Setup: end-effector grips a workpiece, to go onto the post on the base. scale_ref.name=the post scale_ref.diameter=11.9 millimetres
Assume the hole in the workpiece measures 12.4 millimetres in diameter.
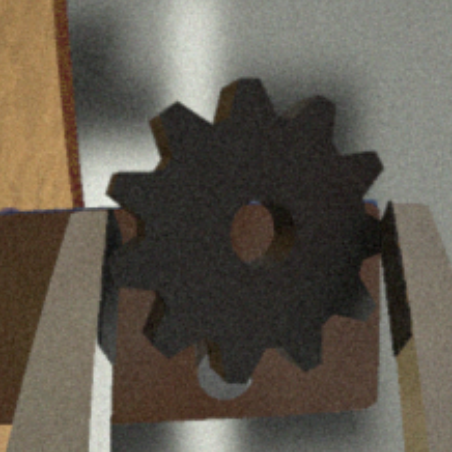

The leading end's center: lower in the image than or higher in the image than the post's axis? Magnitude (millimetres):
Higher, 31.5 mm

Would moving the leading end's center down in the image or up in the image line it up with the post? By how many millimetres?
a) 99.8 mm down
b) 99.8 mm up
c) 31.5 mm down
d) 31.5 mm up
c

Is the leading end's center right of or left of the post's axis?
Right

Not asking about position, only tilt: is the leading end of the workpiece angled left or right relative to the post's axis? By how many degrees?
Left, 13 degrees

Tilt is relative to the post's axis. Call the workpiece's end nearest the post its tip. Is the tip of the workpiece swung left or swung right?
It's swung left.
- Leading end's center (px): (244, 230)
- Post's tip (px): (225, 373)
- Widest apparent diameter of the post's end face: 55 px
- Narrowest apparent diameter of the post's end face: 52 px
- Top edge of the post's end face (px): (225, 347)
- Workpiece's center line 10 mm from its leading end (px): (262, 233)
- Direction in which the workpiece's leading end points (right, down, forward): [-0.32, -0.11, 0.94]
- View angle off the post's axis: 18 degrees
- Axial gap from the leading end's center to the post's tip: 8.5 mm
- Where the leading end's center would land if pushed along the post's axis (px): (239, 227)
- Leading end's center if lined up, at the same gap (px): (228, 385)
